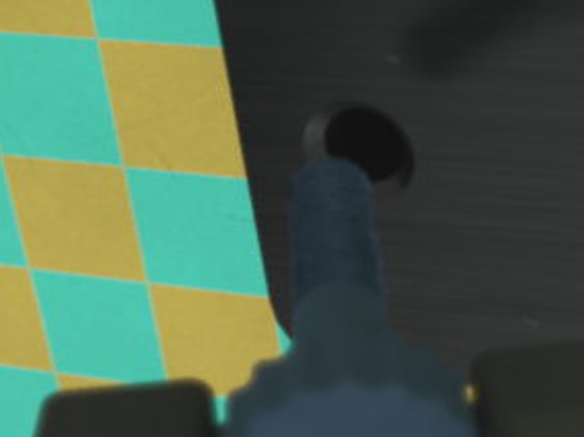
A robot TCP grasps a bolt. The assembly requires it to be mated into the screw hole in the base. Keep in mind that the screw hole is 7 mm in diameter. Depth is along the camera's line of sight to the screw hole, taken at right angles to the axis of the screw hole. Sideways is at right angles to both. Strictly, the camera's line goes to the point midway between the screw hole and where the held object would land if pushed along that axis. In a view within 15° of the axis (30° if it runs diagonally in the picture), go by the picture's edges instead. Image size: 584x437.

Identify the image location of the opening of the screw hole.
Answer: [358, 153]
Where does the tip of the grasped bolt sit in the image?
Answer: [330, 191]
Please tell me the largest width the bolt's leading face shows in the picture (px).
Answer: 80
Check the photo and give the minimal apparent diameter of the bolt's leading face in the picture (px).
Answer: 70
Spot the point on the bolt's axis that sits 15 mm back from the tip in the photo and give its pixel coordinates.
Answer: [339, 314]
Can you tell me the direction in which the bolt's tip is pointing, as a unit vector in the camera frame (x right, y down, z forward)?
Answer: [-0.14, -0.43, 0.89]
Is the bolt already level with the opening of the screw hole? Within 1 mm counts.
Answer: No
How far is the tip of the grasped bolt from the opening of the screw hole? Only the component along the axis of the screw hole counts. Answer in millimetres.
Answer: 11.6 mm
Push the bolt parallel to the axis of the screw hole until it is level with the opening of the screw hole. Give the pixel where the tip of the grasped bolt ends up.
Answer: [383, 115]
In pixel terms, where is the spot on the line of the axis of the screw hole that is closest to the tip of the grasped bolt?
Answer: [305, 231]
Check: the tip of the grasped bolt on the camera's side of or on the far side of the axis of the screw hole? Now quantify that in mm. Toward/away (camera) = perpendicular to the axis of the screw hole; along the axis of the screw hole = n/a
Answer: 4.4 mm to the camera's side
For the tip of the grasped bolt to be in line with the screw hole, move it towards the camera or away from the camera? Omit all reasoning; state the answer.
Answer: Away
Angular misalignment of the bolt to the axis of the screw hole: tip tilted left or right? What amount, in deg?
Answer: 18° left
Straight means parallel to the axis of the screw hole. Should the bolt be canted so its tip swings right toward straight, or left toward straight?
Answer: Right
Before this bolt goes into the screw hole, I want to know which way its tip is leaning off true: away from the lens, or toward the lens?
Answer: Away from the lens
